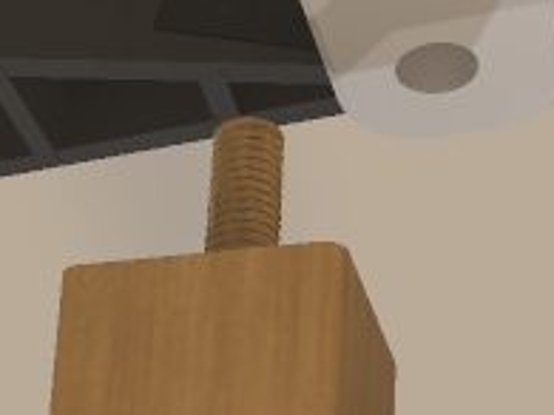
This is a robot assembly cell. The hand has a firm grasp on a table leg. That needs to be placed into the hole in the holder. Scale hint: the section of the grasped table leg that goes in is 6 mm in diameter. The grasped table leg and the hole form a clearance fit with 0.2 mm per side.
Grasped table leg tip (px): x=249, y=136
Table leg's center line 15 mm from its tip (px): x=238, y=297
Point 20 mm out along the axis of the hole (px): x=448, y=296
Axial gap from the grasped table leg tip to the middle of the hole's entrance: 1 mm
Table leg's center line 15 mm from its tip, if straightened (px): x=246, y=298
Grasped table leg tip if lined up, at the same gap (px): x=437, y=84
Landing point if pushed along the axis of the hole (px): x=249, y=121
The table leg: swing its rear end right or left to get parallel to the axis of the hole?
Right
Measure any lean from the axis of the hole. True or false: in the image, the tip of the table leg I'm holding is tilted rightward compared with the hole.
True
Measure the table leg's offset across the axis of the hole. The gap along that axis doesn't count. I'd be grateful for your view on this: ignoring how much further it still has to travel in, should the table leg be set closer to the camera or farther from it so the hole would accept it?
closer
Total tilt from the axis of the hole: 2°
